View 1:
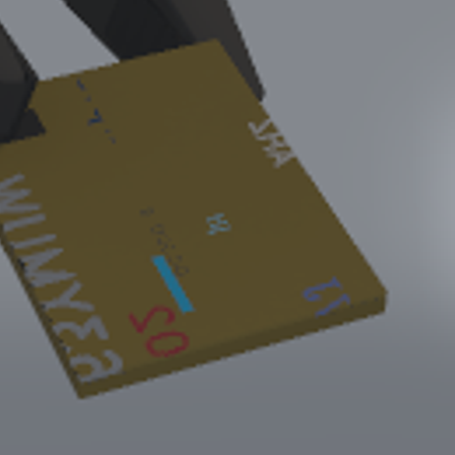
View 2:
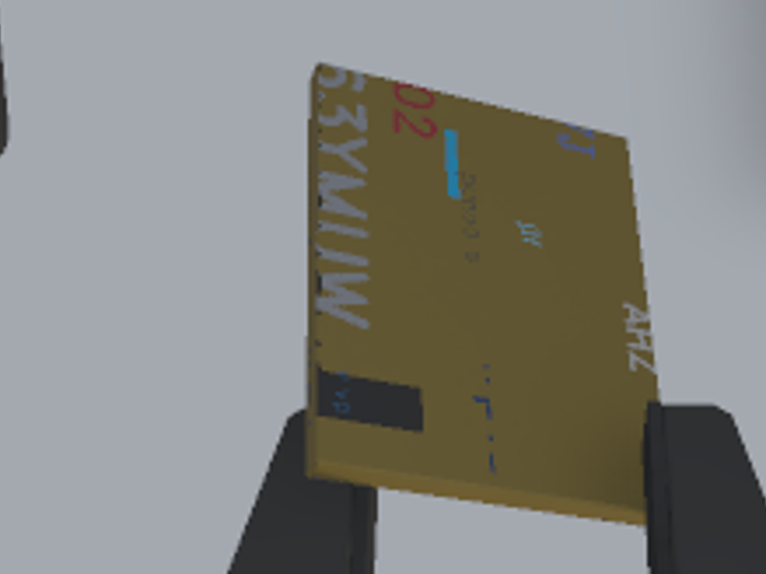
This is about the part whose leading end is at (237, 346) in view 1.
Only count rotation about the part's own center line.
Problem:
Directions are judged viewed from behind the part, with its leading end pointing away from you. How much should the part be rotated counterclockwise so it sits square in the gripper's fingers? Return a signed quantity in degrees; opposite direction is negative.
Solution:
23.3

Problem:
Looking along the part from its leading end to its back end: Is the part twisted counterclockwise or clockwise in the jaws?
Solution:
Counterclockwise

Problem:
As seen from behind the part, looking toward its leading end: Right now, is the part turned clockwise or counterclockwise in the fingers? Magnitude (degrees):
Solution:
23.3° clockwise

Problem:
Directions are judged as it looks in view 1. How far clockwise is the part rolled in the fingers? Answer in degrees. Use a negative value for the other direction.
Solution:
-23.3
